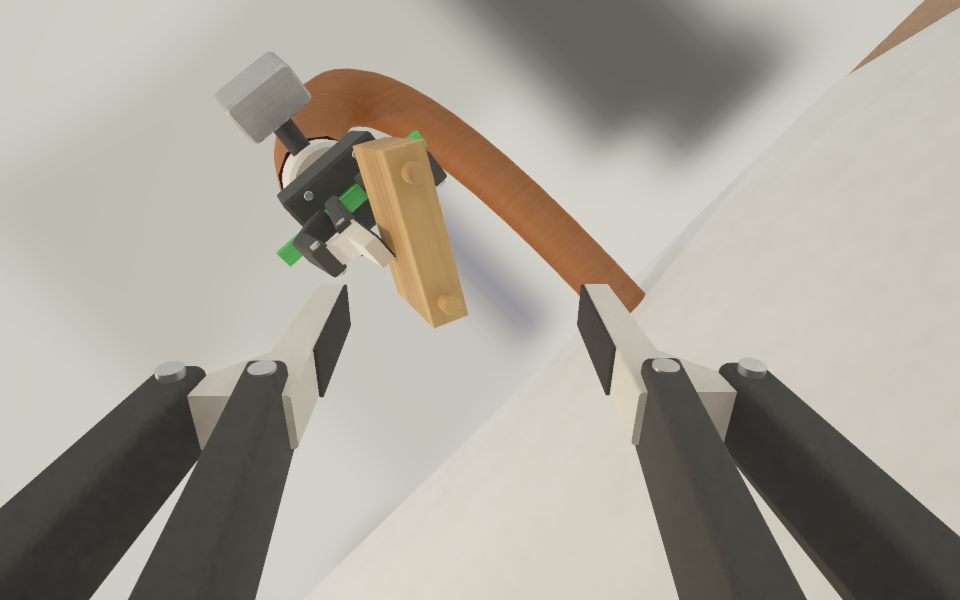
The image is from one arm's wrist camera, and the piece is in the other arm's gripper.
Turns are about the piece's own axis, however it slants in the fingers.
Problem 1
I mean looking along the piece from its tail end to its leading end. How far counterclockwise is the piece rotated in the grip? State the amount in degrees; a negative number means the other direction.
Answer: +24.2
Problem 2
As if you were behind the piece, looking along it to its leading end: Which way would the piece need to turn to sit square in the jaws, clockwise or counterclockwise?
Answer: clockwise
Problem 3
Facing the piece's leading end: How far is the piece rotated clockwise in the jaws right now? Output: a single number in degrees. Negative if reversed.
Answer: +24.2
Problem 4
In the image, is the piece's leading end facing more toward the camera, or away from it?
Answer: toward
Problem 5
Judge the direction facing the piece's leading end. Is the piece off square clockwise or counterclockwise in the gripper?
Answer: clockwise
